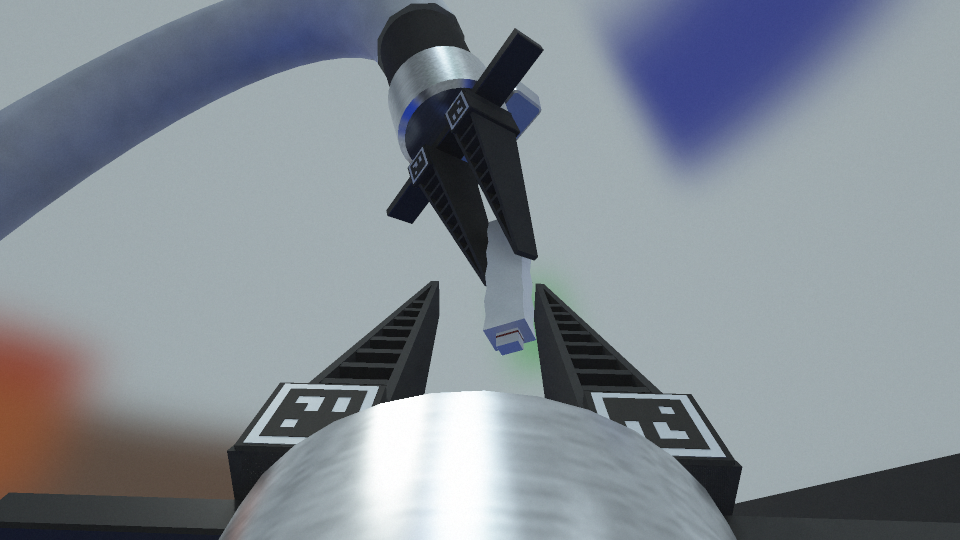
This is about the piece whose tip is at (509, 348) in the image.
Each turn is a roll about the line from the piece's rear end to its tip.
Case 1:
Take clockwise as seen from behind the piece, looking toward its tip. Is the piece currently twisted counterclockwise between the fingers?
Yes
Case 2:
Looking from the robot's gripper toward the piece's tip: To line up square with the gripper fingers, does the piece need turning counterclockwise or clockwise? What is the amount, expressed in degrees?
30.7 deg clockwise
